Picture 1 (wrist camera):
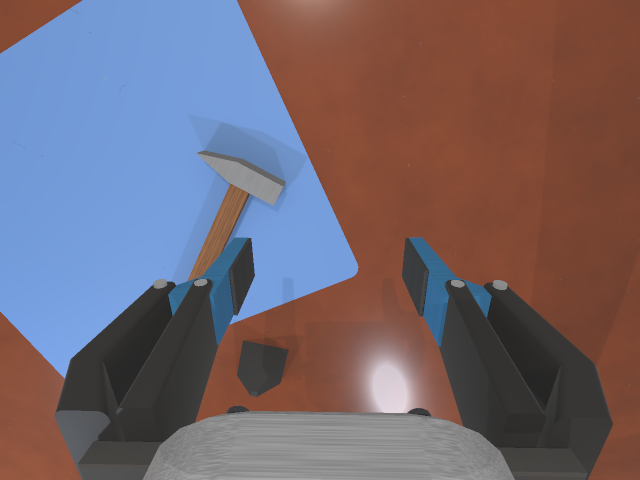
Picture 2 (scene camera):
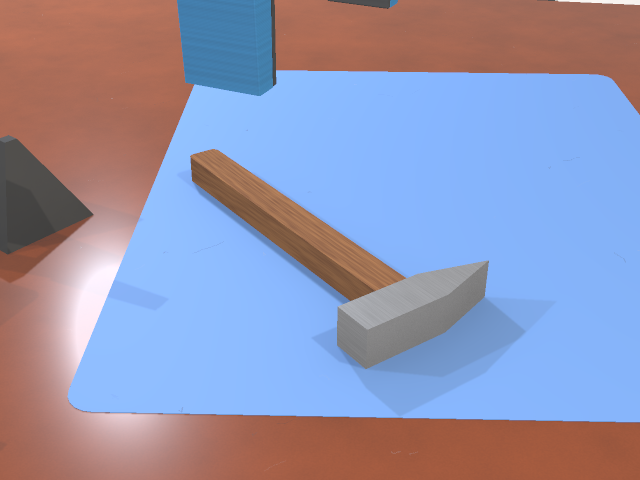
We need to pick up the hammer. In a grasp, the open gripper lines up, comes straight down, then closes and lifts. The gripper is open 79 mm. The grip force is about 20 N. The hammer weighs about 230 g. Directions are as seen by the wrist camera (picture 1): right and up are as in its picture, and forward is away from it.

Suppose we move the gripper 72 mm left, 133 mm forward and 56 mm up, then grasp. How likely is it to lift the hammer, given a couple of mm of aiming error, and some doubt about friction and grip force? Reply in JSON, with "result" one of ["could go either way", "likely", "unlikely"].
{"result": "likely"}

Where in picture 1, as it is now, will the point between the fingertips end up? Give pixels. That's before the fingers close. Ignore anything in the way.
(247, 189)

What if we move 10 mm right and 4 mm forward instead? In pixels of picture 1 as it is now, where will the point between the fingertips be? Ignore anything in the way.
(346, 256)

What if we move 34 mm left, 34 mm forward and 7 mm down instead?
(272, 265)

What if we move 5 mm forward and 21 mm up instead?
(327, 218)

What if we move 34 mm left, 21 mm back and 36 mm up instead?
(255, 181)
